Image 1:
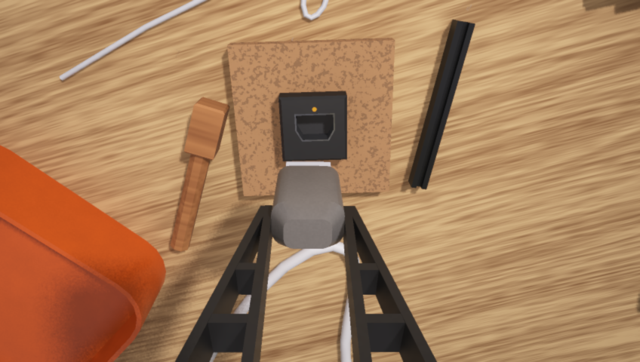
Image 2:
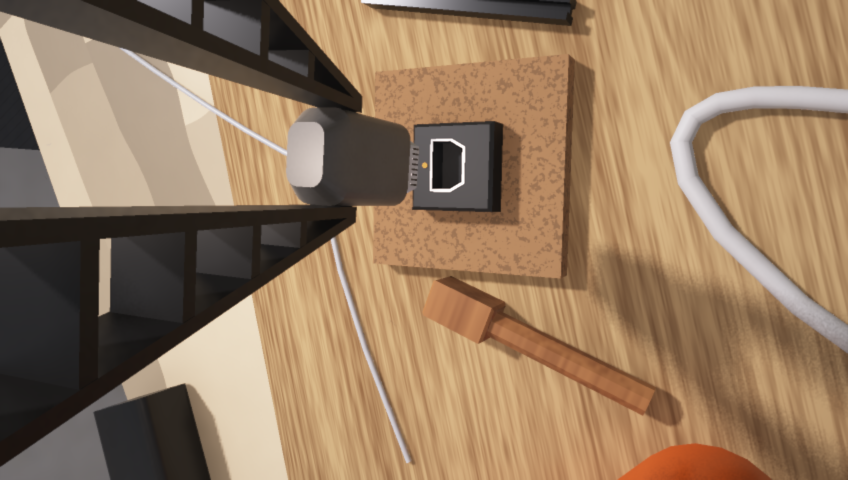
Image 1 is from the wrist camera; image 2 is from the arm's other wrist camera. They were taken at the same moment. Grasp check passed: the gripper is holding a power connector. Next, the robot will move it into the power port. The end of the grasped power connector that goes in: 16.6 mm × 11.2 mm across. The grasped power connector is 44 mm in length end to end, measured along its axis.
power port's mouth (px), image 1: (315, 127)
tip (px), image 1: (308, 175)
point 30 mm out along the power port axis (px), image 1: (315, 149)
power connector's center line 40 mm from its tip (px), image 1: (307, 227)
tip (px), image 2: (401, 166)
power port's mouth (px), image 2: (447, 165)
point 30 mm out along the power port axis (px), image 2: (406, 160)
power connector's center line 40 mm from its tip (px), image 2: (315, 155)
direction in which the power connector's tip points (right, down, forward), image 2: [0.45, -0.05, 0.89]
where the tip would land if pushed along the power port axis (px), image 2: (460, 173)
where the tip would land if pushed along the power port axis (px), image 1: (309, 138)

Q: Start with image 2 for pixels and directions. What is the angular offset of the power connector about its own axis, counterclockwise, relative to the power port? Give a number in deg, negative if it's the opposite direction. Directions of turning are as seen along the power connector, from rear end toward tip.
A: -2.7

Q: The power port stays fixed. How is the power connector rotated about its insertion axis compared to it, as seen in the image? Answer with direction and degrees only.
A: clockwise 2.7 degrees

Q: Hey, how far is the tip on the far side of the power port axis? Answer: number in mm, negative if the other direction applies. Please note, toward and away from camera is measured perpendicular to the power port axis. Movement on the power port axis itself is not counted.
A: -5.7

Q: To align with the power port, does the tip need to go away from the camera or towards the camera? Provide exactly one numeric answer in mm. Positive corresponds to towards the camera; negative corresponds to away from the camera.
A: -5.7

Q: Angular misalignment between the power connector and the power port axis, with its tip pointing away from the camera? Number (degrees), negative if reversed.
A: 0.0

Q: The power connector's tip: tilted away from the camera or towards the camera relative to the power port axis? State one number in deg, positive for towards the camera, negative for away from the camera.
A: 0.0

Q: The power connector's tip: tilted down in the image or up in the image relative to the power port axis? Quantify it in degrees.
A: down, 0.6°
